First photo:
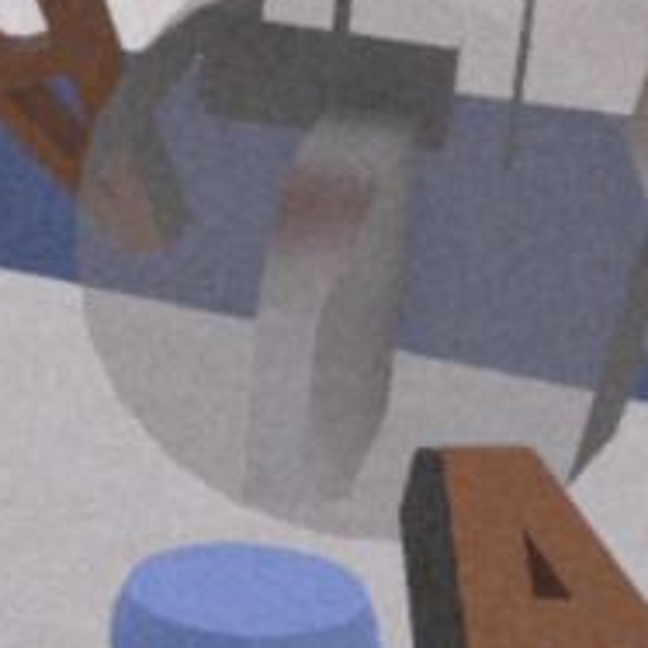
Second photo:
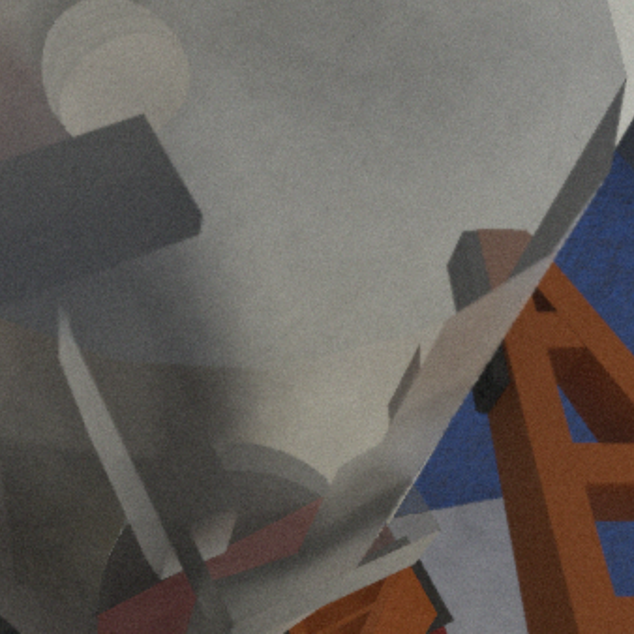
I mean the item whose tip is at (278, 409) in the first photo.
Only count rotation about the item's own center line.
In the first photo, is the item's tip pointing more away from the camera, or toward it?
toward
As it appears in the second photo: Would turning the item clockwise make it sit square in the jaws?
yes
